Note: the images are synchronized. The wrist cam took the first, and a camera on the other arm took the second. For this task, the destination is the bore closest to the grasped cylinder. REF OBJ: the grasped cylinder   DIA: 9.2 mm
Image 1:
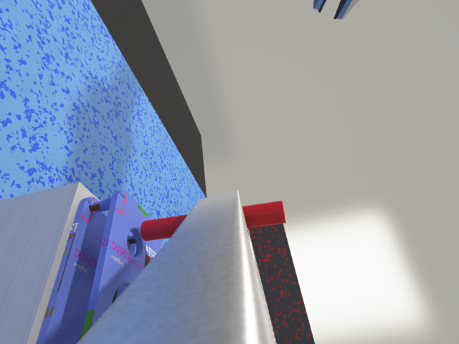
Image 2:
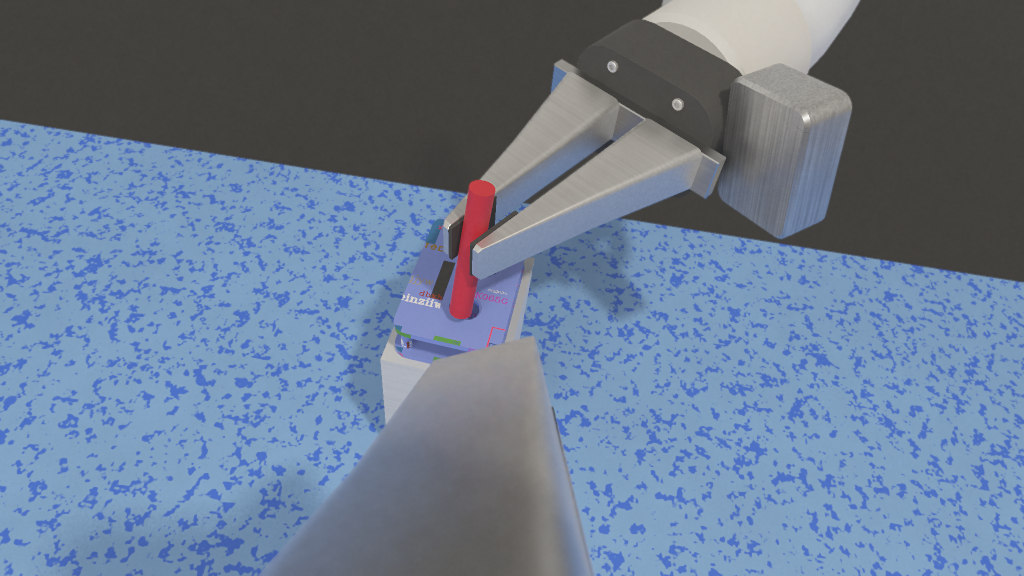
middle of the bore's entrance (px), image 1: [135, 243]
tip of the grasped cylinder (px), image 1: [146, 230]
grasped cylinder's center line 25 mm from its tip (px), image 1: [197, 223]
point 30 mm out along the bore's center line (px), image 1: [200, 229]
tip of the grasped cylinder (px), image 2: [460, 310]
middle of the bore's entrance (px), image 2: [465, 307]
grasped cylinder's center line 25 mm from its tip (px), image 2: [468, 266]
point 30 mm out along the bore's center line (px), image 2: [469, 259]
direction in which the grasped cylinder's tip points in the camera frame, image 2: [-0.17, 0.70, 0.69]
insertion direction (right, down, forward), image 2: [-0.10, 0.64, 0.76]
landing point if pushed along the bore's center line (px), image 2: [460, 316]
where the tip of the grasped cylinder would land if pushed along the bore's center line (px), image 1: [137, 232]

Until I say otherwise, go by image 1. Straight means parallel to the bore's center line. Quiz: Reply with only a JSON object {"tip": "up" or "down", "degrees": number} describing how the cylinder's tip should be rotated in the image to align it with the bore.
{"tip": "down", "degrees": 4}

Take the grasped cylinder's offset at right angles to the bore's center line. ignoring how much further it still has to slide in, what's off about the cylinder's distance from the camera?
it's too far

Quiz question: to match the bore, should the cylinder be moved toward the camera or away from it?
Toward it

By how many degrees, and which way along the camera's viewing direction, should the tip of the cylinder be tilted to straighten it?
6° toward the camera

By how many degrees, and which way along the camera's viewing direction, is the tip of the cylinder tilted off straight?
6° away from the camera
